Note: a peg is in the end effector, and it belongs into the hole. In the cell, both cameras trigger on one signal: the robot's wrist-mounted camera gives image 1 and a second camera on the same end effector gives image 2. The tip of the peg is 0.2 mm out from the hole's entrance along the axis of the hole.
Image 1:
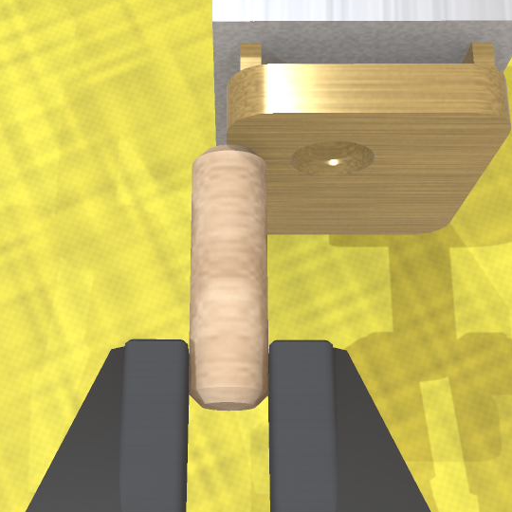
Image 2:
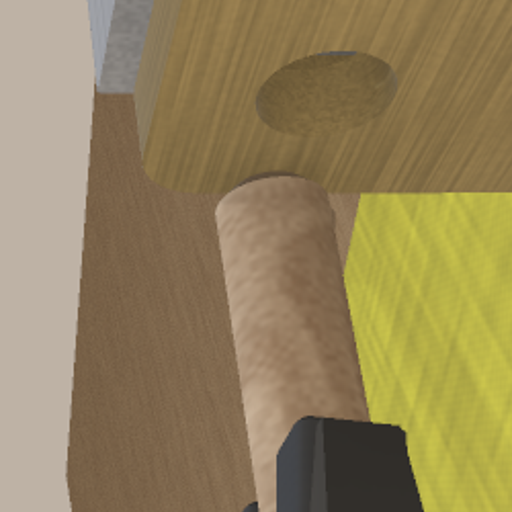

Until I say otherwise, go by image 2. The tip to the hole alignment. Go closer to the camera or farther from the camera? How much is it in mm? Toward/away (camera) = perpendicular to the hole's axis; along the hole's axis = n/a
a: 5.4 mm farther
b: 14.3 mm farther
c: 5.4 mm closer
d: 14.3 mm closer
d
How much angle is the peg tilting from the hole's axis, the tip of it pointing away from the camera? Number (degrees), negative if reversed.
0
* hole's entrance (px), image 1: (332, 159)
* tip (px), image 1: (229, 155)
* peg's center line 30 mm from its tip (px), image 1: (228, 348)
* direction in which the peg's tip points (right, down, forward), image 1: [0.01, -0.95, 0.31]
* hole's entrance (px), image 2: (326, 95)
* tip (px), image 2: (269, 192)
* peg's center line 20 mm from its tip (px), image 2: (300, 375)
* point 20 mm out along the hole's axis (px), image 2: (364, 292)
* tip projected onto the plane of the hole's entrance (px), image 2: (269, 191)
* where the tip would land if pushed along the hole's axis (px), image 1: (229, 154)
